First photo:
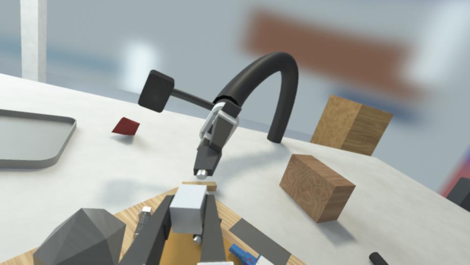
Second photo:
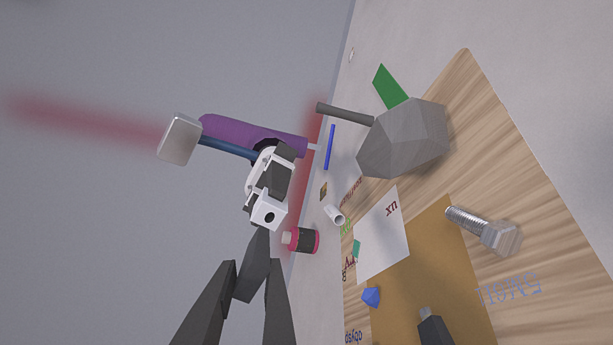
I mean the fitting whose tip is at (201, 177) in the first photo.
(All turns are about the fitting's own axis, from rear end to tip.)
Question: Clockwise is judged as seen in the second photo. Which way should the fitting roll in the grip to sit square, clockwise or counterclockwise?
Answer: counterclockwise
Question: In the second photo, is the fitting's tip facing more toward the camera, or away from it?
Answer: away
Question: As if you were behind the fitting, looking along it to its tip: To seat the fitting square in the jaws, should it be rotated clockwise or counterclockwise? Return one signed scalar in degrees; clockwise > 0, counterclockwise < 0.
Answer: -30.5
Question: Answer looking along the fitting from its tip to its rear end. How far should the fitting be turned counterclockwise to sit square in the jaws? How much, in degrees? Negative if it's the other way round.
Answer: -30.5
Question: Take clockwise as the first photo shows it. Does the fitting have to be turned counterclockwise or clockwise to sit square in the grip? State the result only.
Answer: clockwise
